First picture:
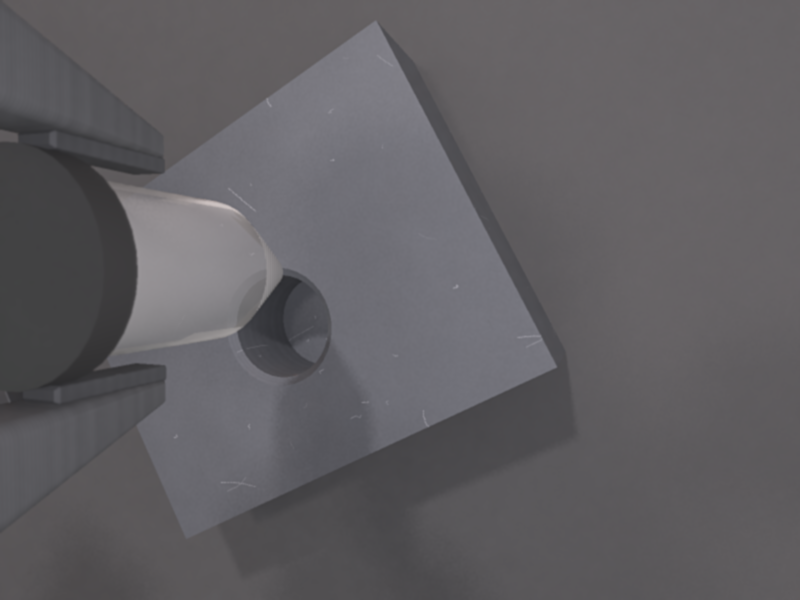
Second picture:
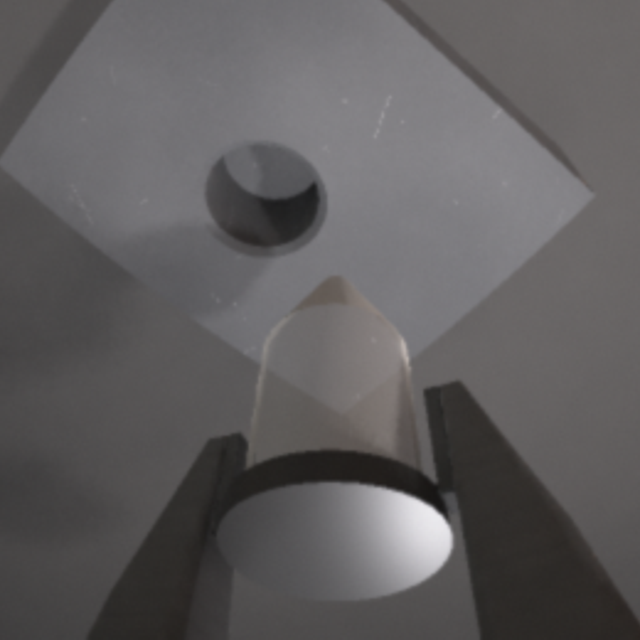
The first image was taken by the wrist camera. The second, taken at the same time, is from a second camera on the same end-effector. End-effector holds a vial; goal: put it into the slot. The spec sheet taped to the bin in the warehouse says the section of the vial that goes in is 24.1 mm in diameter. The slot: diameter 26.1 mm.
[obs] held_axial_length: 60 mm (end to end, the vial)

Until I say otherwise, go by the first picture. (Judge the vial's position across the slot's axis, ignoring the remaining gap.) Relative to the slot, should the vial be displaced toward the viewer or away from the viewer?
Away from the viewer
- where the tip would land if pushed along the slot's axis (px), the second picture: (337, 227)
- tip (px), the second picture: (336, 288)
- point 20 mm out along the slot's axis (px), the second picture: (249, 248)

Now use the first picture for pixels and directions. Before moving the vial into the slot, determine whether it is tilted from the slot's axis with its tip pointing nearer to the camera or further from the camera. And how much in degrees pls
0°
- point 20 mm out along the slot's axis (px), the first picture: (231, 333)
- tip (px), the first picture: (270, 271)
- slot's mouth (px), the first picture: (277, 326)
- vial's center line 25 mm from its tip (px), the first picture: (194, 270)
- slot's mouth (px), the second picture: (260, 201)
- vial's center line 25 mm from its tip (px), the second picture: (335, 373)
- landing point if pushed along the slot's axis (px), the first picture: (320, 272)
